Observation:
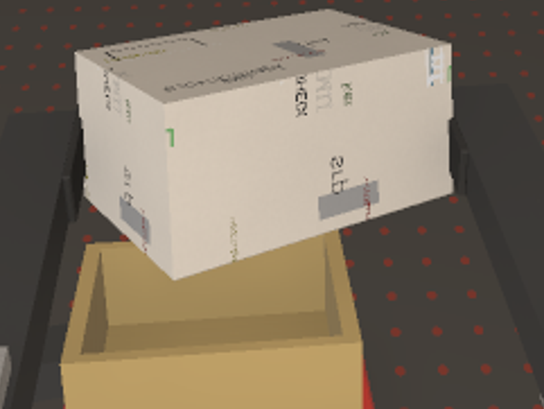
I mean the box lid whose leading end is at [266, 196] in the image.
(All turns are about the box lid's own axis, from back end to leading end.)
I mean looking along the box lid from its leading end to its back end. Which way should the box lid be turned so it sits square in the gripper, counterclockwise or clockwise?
counterclockwise
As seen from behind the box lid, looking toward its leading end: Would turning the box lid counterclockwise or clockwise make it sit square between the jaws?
clockwise
